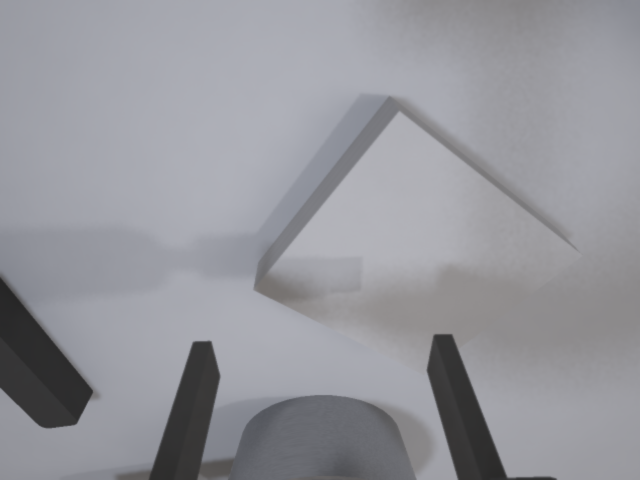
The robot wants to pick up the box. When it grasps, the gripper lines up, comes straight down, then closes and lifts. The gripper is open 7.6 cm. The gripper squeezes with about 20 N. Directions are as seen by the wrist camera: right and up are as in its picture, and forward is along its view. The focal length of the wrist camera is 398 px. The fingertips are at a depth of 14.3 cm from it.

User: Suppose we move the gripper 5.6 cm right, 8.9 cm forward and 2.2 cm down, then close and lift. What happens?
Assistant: It slips out as the fingers close.
